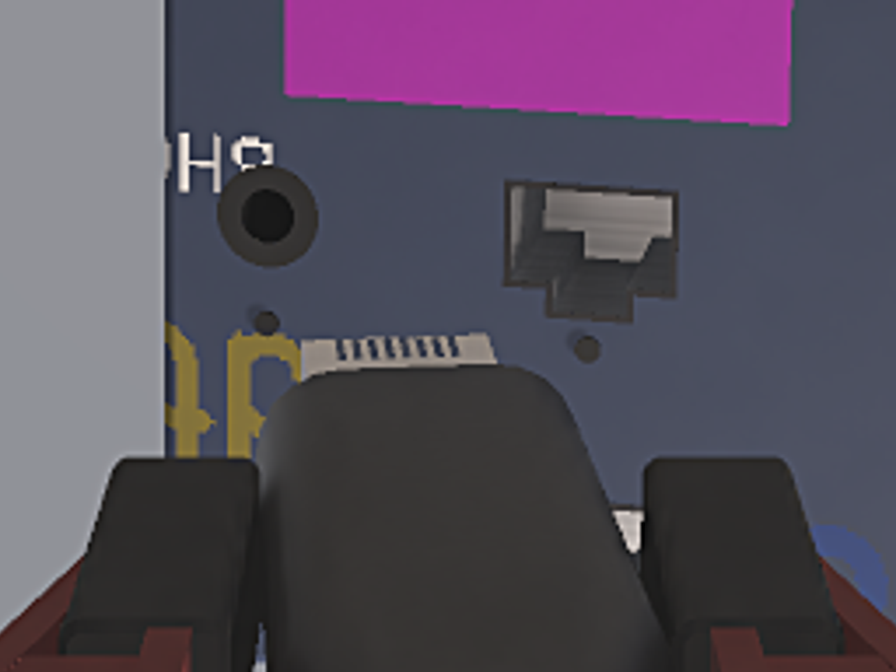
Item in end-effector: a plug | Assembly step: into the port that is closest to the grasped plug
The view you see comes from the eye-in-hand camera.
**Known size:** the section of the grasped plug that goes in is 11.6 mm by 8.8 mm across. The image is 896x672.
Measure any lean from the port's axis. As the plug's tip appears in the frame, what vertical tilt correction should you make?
Tip tilted down

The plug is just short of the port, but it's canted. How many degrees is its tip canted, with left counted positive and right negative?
+18°

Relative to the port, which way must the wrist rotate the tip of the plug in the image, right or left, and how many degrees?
Right, 18 degrees

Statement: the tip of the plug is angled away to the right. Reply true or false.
false

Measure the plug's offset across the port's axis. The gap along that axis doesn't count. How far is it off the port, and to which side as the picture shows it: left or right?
6.8 mm to the left

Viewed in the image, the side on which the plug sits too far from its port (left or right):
Left
